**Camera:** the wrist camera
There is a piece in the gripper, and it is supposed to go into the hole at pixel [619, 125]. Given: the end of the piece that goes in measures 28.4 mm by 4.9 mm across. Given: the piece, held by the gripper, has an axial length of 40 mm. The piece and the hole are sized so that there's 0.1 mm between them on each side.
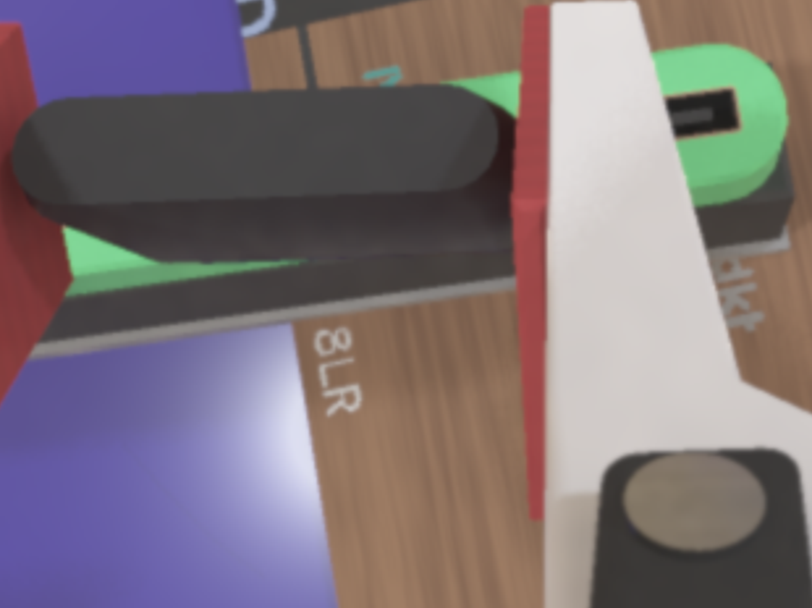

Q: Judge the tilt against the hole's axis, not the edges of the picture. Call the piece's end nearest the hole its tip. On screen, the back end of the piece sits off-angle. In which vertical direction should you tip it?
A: Up
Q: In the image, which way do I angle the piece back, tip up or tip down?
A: Tip down
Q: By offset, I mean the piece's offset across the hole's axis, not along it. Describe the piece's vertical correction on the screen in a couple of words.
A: Move it up
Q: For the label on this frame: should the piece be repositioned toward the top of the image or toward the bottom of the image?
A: Top
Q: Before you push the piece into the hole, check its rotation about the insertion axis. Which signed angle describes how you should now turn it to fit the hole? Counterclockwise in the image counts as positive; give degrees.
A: +5°
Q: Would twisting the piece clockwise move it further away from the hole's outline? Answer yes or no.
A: Yes
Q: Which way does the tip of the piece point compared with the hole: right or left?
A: Left
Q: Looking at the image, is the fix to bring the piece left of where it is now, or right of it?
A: The fix is to bring it right.
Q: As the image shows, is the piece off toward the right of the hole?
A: No
